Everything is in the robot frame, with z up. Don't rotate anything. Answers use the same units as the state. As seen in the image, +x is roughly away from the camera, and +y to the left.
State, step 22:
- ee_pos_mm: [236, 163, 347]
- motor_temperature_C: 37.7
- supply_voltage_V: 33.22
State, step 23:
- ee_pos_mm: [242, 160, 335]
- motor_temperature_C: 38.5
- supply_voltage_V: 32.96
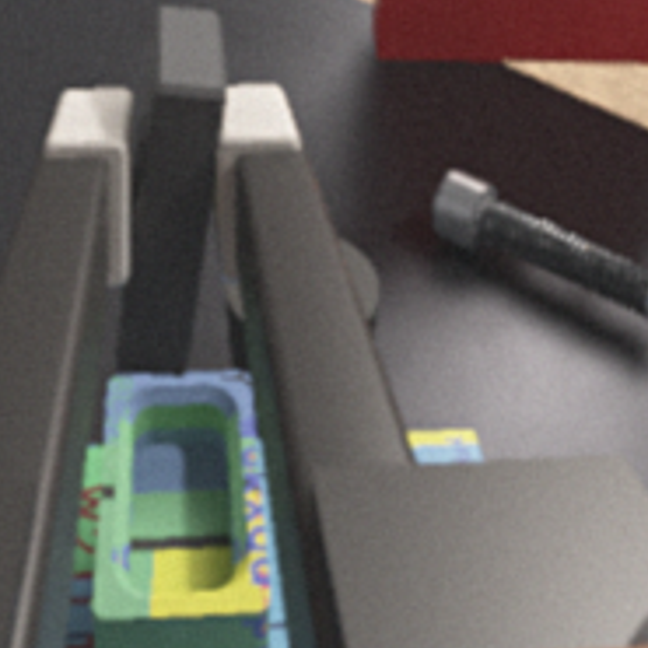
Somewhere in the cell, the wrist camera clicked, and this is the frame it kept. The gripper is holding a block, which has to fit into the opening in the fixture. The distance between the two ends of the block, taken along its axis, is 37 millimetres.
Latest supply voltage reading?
32.96 V
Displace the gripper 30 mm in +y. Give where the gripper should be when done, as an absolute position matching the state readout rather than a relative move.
[242, 190, 335]
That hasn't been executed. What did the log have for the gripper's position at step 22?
[236, 163, 347]
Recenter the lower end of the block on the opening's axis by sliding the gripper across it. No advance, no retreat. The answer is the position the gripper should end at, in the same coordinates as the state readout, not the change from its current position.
[241, 156, 335]
